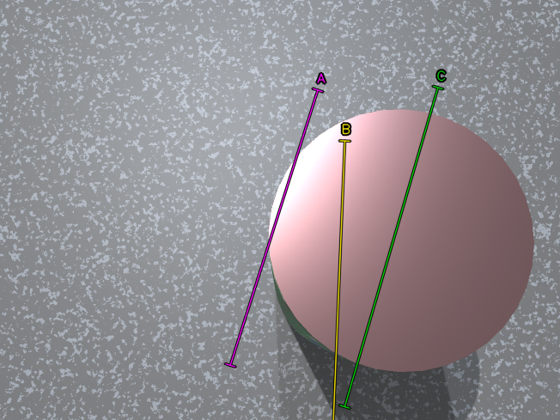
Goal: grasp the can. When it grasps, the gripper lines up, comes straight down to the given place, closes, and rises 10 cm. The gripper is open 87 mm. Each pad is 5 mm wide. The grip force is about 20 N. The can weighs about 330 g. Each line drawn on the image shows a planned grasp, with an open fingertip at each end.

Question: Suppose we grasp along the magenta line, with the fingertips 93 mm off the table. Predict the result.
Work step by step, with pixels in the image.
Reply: Open fingertips: (230, 365) and (317, 90)
Way in: clear.
The fingers overlap it by 29 mm from their tips.
They meet a corner or a slope.
That's too steep for friction to hold.
Answer: It slips out as the fingers close.
